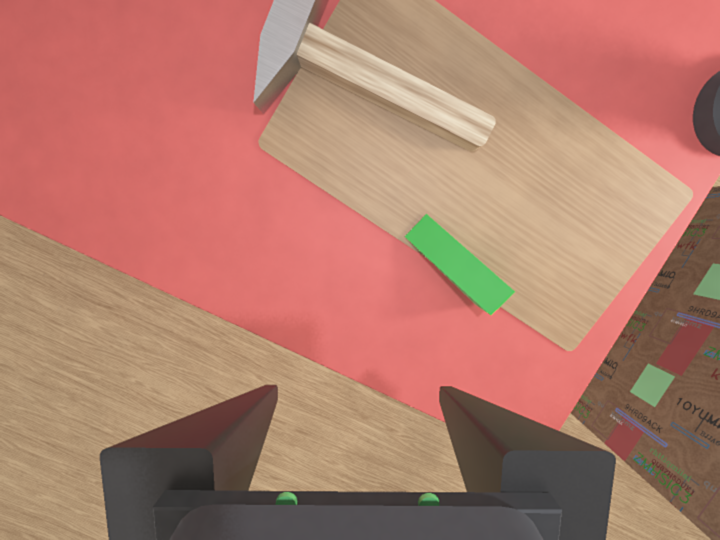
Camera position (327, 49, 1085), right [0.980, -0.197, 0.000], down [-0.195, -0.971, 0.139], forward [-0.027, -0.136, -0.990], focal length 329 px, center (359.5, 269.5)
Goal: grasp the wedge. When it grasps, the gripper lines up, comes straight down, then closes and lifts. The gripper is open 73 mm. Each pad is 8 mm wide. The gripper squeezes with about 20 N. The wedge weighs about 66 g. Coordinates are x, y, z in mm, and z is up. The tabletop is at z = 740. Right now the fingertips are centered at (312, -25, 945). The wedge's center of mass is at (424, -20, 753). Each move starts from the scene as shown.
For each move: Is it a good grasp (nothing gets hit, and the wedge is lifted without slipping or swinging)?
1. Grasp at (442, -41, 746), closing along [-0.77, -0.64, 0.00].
Yes.
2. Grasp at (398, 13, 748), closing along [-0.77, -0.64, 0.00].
Yes.
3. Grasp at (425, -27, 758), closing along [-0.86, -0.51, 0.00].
Yes.
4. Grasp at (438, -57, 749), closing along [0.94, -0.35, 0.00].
No.
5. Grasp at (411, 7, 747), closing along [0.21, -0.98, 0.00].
No.
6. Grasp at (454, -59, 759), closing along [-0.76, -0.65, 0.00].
No.
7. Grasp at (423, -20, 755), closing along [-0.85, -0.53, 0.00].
Yes.
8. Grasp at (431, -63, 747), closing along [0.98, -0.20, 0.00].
No.
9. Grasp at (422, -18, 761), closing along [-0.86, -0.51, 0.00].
Yes.
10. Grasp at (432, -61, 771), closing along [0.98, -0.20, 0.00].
No.
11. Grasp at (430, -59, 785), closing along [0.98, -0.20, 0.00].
No.
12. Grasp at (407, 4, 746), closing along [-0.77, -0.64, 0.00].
Yes.
